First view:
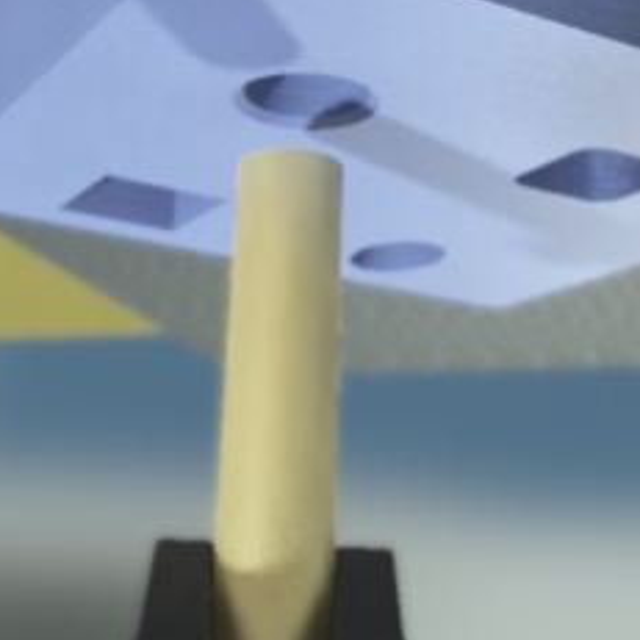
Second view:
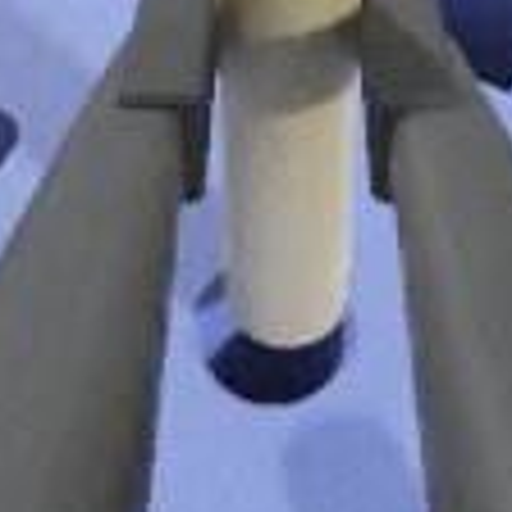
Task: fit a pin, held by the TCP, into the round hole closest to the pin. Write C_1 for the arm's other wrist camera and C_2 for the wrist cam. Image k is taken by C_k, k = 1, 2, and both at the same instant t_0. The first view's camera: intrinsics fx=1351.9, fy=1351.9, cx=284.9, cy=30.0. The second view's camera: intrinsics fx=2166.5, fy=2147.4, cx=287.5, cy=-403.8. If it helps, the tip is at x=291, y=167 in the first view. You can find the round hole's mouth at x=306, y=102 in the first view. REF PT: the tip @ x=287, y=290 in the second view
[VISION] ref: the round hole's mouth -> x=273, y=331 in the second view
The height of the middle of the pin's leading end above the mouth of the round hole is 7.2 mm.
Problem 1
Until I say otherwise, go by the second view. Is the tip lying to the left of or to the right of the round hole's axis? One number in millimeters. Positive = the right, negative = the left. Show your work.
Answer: Tip at x=287, y=290, round hole at x=273, y=331
Gap along the axis ≈ 7.2 mm
Pushed straight in, it lands at x=287, y=329
Its miss has a component of 14.1 px to the right
Scale that way ≈ 10.83 px/mm
Offset = 14.1 / 10.83 = 1.3 mm
Answer: 1.3
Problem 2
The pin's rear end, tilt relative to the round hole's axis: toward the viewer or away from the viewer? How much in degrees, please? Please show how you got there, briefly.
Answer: Tip at x=287, y=290
30 mm back along its center line: x=287, y=114
If it were straight, that would be at x=287, y=102
The difference has a component of 11.7 px toward the viewer
At about 10.58 px/mm, that's 11.7 / 10.58 = 1.1 mm
Its rear end leans asin(1.1 / 30) = 2° that way, so its tip points away from the viewer
Answer: Toward, 2°
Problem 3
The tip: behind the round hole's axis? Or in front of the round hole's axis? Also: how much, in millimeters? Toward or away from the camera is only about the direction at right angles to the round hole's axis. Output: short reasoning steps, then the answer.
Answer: The second view: tip at x=287, y=290, round hole at x=273, y=331
The first view: tip at x=291, y=167, round hole at x=306, y=102
Let g be the gap along the axis, d the offset away from the second view's camera, and s the offset to the right in the second view
s ≈ 1.3 mm
In the second view it looks 3.5 mm out along the axis: 0.47 g + 0.88 d - 0.01 s = 3.5
In the first view it looks 6.7 mm out along the axis: 0.92 g + 0.38 d = 6.7
Solving: g = 7.2 mm, d = 0.1 mm
Answer: Behind, 0.1 mm
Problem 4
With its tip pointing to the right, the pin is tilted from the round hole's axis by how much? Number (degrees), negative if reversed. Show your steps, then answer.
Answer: Tip at x=287, y=290
30 mm back along its center line: x=287, y=114
If it were straight, that would be at x=287, y=102
The difference has a component of 0.6 px to the right
At about 12.44 px/mm, that's 0.6 / 12.44 = 0.0 mm
Its rear end leans asin(0.0 / 30) = 0° that way
Answer: 0
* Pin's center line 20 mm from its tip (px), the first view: x=282, y=361
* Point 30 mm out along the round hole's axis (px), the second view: x=271, y=153
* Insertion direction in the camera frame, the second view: [0.00, 0.73, 0.68]
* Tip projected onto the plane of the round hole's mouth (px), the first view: x=293, y=102
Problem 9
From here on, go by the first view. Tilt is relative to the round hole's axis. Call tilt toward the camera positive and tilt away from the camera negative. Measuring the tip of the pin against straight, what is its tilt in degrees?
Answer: -2°
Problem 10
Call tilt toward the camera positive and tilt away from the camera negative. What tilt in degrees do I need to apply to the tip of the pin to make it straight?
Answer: +2°
